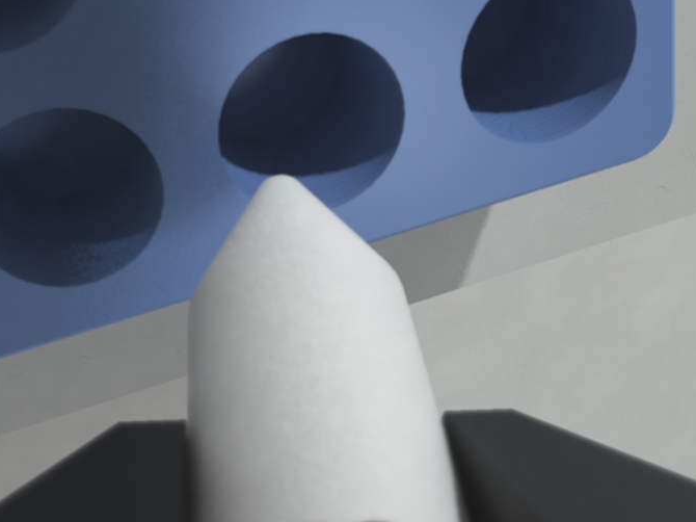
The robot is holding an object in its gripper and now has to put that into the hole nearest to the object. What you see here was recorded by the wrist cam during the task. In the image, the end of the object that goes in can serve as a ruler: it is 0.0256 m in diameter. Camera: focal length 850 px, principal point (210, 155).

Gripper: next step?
Tilt the object's back end 9° right and 13° up in the image, pivoting on its leading end. Shift the object 6.9 mm right and 6.4 mm up in the image. Then push it straight in.
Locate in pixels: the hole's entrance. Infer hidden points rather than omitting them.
(313, 127)
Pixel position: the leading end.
(279, 193)
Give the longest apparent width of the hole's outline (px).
195
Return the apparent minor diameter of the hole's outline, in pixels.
172
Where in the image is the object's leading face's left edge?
(257, 192)
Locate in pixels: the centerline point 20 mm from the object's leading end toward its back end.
(293, 297)
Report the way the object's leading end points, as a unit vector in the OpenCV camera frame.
[-0.02, -0.59, 0.81]
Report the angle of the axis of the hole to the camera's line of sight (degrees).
27
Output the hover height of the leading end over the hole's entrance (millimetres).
7.9
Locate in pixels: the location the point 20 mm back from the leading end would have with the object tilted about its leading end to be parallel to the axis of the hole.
(323, 265)
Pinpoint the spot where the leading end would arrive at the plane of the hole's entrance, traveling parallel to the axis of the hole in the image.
(266, 170)
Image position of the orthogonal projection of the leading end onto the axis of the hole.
(329, 147)
